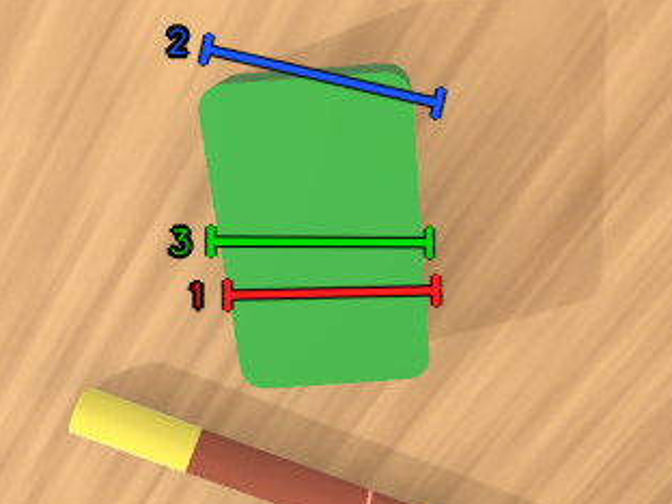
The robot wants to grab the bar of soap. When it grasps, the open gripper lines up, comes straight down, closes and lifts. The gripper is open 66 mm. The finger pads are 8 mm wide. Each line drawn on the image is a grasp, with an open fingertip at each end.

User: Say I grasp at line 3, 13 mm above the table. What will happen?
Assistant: It's held firmly, and lifts cleanly.
